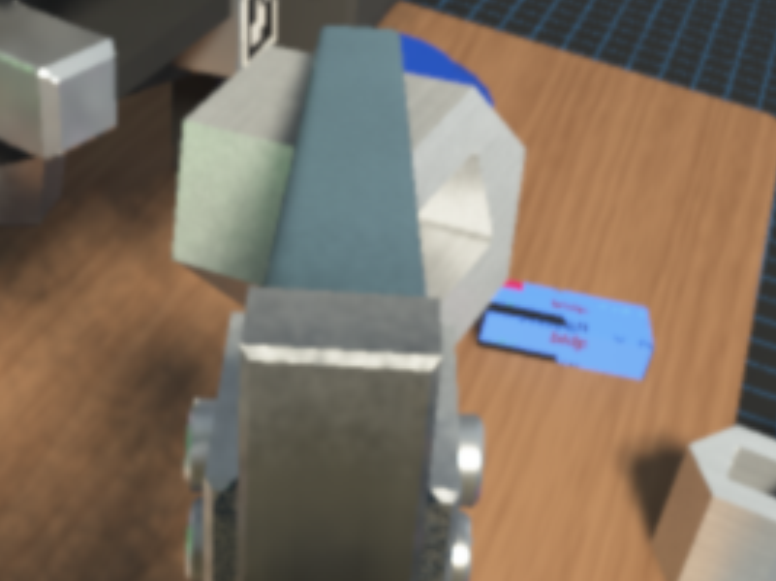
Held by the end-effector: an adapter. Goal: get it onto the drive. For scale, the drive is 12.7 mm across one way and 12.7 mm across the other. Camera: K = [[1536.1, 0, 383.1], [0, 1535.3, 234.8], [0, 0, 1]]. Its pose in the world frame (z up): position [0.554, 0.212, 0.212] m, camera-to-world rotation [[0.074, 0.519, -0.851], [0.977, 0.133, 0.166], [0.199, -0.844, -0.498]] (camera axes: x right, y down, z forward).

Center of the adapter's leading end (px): (253,177)
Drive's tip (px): (88,103)
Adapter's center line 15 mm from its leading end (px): (356,204)
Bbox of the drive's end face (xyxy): [54, 51, 119, 156]
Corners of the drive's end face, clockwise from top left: (54,79), (116,51), (119,126), (59,156)
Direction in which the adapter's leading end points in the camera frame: [-0.82, -0.22, 0.52]
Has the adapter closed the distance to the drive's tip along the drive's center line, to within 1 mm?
No
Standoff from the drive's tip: 24.1 mm
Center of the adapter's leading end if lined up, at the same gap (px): (238,167)
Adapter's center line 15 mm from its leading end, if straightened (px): (355,221)
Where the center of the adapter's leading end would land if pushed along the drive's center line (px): (104,114)
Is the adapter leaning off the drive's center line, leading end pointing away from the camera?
Yes
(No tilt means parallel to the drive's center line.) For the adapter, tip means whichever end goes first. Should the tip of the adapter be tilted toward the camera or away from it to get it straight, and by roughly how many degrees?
Toward the camera, 4°
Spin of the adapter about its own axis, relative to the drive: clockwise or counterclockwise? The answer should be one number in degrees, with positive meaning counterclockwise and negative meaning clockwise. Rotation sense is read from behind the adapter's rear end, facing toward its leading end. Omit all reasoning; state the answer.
13
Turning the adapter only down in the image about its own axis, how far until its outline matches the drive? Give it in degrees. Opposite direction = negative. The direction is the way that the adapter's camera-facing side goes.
-13
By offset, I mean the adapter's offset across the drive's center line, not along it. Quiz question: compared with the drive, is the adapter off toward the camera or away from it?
Away from it
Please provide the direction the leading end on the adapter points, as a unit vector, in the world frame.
[-0.62, -0.75, -0.24]
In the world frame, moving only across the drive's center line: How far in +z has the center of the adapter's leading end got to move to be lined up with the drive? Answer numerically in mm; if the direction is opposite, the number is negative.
2.3
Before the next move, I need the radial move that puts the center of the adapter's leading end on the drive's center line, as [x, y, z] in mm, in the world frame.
[2.2, -2.1, 2.3]
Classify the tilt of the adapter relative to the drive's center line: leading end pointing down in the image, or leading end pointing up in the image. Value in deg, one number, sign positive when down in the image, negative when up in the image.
7
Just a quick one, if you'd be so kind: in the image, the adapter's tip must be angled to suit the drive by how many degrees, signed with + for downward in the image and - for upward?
-7°
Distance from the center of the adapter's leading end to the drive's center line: 3.8 mm
